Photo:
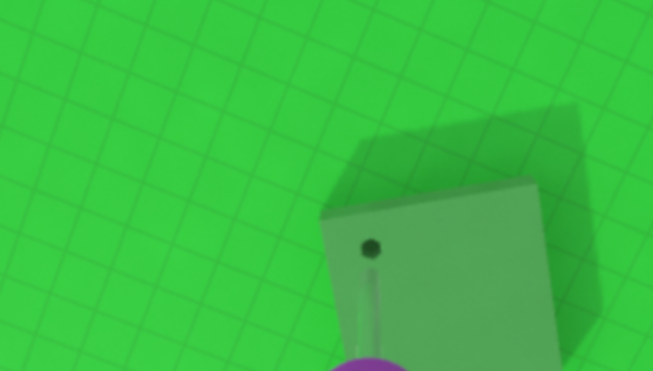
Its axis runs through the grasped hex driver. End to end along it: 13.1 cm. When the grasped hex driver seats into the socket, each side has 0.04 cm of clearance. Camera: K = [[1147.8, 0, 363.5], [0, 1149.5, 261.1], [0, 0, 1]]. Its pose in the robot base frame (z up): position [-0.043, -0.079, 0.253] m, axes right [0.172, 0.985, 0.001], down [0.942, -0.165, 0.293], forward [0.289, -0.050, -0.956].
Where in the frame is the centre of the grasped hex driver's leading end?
(369, 275)

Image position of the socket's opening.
(371, 248)

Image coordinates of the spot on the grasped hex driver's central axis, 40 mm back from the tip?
(369, 353)

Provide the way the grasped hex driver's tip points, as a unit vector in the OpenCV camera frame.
[0.01, -0.32, 0.95]

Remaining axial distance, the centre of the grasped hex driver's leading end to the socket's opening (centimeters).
2.2 cm

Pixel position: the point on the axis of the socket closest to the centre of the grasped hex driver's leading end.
(371, 279)

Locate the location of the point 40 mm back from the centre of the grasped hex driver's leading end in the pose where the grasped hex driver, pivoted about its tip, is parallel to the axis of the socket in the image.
(371, 347)

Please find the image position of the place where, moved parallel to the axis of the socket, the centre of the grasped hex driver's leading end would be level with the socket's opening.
(369, 245)

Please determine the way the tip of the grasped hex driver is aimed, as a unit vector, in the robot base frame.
[-0.03, 0.01, -1.00]

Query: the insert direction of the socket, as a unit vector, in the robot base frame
[0.00, 0.00, -1.00]

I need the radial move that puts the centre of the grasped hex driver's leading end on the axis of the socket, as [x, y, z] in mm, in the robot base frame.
[0.9, 0.2, 0.0]

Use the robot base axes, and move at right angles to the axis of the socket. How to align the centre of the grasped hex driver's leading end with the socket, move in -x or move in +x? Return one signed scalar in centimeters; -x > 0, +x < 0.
-0.1

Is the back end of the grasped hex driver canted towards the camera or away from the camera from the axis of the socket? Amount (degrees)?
away, 2 deg

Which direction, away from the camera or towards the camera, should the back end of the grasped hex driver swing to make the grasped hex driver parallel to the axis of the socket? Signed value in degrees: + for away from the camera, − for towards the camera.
-2
